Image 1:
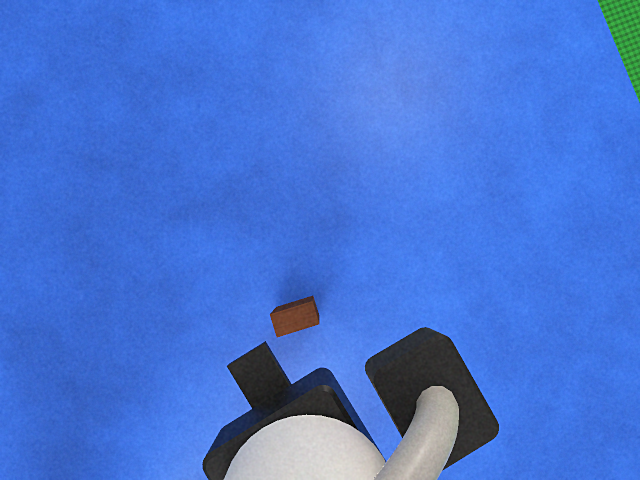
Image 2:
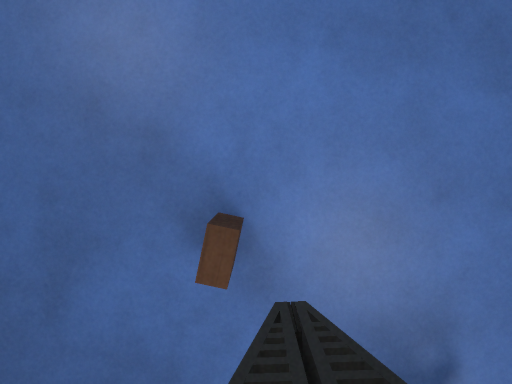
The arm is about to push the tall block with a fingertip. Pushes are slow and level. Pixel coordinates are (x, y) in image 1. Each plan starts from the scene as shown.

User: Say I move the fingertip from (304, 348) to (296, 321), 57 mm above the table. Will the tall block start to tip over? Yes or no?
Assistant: Yes

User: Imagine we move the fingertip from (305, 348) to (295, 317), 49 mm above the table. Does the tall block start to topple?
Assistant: Yes.
